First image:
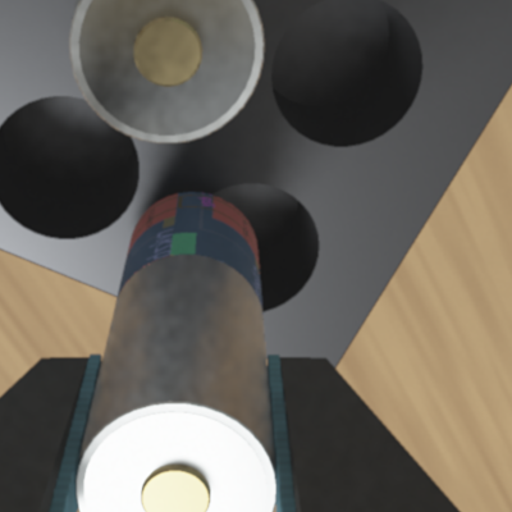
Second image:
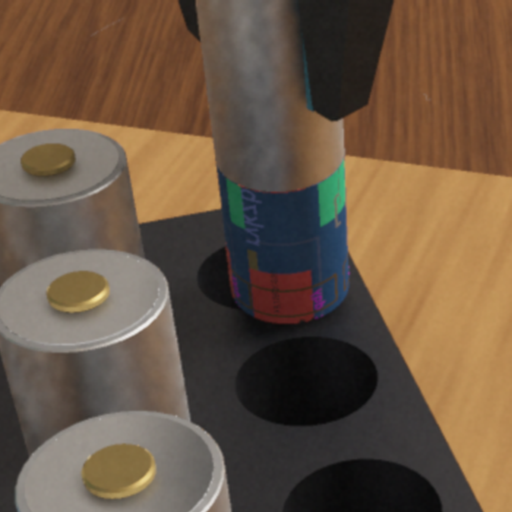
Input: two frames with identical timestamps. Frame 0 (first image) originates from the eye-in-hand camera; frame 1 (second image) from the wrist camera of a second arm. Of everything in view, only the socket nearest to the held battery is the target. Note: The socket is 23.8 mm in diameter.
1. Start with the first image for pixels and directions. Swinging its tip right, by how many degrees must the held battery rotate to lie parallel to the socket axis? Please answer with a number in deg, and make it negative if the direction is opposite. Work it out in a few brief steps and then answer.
Tip at [193, 252]
50 mm back along its center line: [182, 399]
If it were straight, that would be at [219, 418]
The difference has a component of 31.4 px left
At about 8.24 px/mm, that's 31.4 / 8.24 = 3.8 mm
Its tail end leans asin(3.8 / 50) = 4° that way, so its tip points right
Answer: -4
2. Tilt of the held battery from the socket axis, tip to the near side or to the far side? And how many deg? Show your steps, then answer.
Tip at [193, 252]
50 mm back along its center line: [182, 399]
If it were straight, that would be at [219, 418]
The difference has a component of 24.8 px to the near side
At about 6.98 px/mm, that's 24.8 / 6.98 = 3.6 mm
Its tail end leans asin(3.6 / 50) = 4° that way, so its tip points to the far side
Answer: 4° to the far side
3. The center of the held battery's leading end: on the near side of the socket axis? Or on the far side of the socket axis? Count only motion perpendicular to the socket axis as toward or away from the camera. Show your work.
The first image: tip at [193, 252], socket at [248, 250]
The second image: tip at [290, 285], socket at [261, 272]
Let g be the gap along the axis, d the offset away from the first image's camera, and s the offset to the right in the first image
s ≈ -9.0 mm
In the first image it looks -2.1 mm out along the axis: 0.42 g + 0.91 d + 0.06 s = -2.1
In the second image it looks -2.7 mm out along the axis: 0.83 g + 0.41 d + 0.38 s = -2.7
Solving: g = 2.2 mm, d = -2.7 mm
Answer: near side
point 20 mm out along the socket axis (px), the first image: [263, 304]
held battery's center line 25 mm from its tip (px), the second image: [281, 169]
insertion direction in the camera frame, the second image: [0.02, 0.75, 0.66]
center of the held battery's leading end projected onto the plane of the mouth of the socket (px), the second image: [291, 295]
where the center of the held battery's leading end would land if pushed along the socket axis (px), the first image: [192, 247]
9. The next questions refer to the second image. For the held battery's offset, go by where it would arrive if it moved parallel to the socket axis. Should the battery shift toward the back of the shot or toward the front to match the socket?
Toward the back
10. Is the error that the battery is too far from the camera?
No
